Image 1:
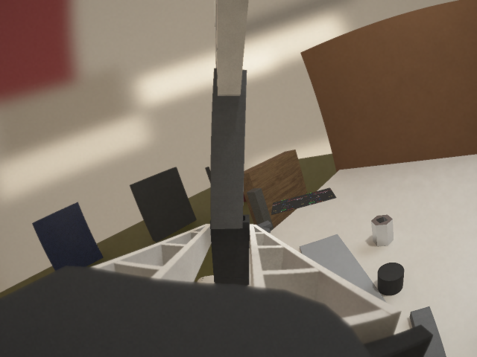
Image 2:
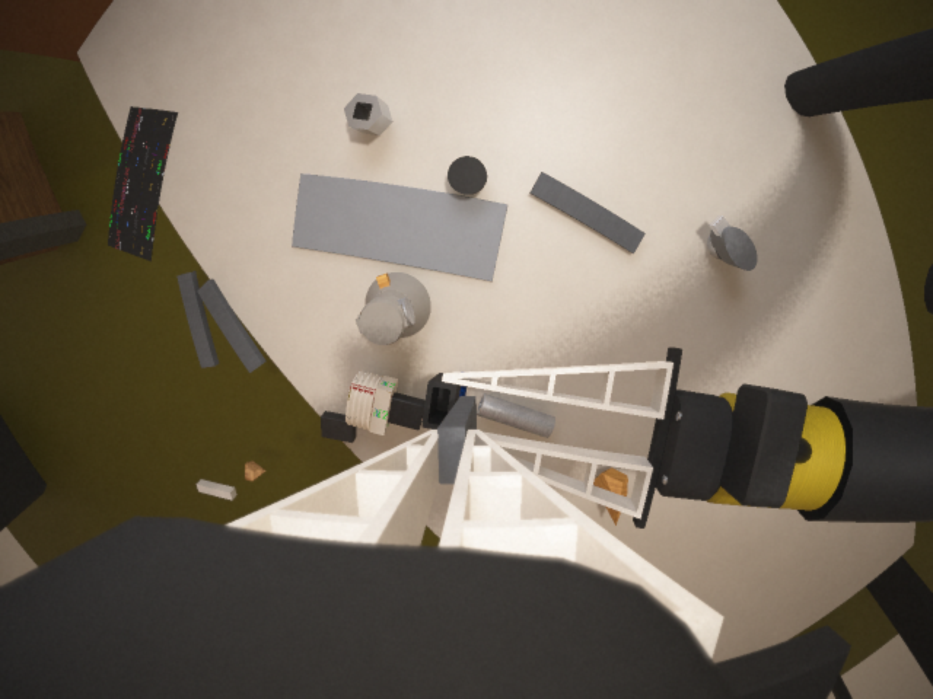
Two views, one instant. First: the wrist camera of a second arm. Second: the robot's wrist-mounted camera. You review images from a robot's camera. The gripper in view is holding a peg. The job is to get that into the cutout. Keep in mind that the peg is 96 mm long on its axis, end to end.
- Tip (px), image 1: [226, 226]
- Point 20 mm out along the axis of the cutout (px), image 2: [434, 412]
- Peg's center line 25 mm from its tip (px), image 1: [226, 187]
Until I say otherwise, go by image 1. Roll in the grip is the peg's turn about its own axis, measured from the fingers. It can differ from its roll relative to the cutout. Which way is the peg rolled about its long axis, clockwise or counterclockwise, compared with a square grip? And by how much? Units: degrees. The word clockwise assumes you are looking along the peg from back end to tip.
0 deg
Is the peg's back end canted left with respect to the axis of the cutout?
No
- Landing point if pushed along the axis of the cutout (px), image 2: [468, 413]
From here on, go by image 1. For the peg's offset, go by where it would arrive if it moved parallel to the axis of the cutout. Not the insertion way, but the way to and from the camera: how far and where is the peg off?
16.2 mm too close to the camera
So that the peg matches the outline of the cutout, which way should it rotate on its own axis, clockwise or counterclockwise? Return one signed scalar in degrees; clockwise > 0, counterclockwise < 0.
9
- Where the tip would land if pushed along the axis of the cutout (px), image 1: [226, 227]
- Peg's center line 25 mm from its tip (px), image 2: [465, 421]
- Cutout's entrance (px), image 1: [230, 218]
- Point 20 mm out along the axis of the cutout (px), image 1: [229, 190]
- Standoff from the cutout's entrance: 0.5 mm
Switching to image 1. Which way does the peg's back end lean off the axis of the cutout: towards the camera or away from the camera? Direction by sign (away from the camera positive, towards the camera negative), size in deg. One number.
1
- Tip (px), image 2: [468, 413]
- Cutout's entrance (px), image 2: [439, 406]
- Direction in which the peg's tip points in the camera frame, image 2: [0.03, 0.01, 1.00]
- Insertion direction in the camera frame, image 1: [0.00, 0.99, 0.17]
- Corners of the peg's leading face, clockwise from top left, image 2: [459, 396], [476, 396], [476, 431], [460, 431]
